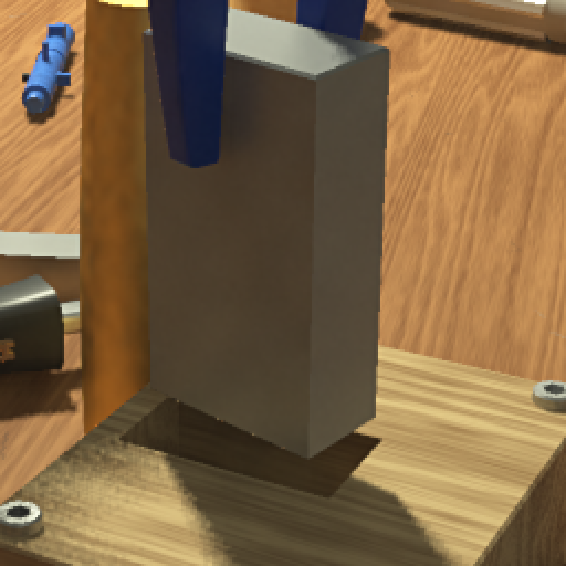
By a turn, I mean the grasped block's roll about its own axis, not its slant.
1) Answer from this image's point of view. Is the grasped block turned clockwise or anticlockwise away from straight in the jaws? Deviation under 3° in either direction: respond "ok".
Anticlockwise
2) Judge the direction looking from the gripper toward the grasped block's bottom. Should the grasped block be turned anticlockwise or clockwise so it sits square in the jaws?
Clockwise
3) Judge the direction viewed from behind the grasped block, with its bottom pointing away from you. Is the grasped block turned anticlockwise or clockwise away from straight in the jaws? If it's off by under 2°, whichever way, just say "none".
Anticlockwise
